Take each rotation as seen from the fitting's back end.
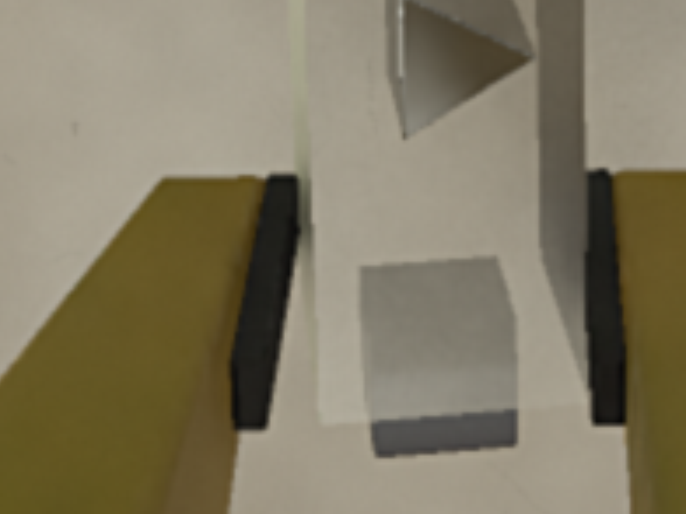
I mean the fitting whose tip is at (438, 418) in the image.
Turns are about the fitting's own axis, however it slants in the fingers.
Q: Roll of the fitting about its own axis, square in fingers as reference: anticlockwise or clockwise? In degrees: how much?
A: 8° anticlockwise
